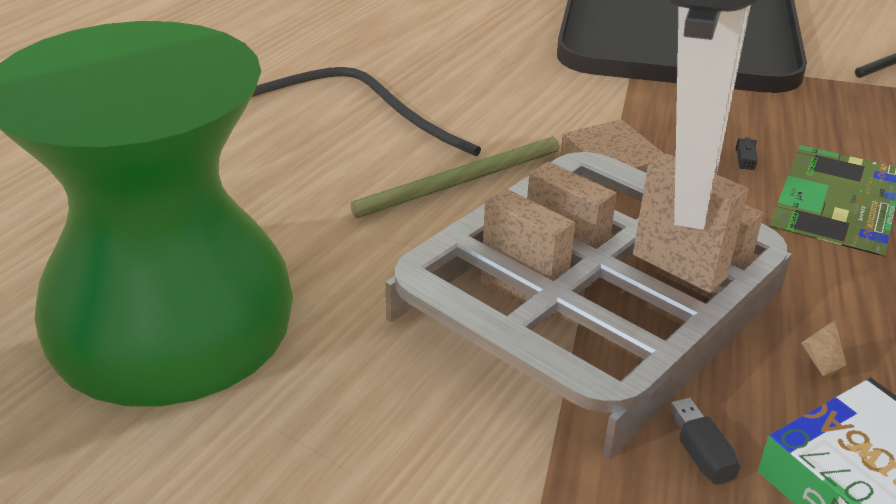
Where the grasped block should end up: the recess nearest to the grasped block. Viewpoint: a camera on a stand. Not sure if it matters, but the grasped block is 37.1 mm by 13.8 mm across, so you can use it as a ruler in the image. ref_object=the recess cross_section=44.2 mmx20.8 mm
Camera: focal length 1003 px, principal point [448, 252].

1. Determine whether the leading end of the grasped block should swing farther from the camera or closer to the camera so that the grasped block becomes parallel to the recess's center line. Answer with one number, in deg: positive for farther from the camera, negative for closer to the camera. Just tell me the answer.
0
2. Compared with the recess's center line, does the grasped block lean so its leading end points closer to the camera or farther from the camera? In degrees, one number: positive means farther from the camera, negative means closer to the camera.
0
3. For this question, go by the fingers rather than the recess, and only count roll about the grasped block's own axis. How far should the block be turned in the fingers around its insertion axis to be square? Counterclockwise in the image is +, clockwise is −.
23°
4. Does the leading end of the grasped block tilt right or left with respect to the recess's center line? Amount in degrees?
0°
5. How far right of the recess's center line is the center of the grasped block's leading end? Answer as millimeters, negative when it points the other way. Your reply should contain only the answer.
2.8
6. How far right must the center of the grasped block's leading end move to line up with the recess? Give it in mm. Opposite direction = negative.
-2.8
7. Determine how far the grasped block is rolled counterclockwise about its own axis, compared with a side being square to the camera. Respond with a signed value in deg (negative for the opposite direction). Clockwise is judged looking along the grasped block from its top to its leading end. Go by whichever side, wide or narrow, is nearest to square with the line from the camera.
-25
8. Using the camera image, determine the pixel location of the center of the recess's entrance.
[672, 267]
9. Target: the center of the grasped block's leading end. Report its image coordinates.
[679, 266]
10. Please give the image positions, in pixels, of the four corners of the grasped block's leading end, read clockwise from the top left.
[634, 255], [650, 242], [725, 278], [709, 292]
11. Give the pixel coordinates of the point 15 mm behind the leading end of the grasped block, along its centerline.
[685, 237]
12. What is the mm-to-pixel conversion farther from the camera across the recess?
1.4
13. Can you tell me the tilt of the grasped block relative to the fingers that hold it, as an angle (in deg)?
6°
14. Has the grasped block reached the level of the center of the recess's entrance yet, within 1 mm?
Yes
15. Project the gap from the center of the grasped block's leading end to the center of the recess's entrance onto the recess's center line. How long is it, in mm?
0.5 mm
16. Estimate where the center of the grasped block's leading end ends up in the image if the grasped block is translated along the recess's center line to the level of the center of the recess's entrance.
[679, 267]
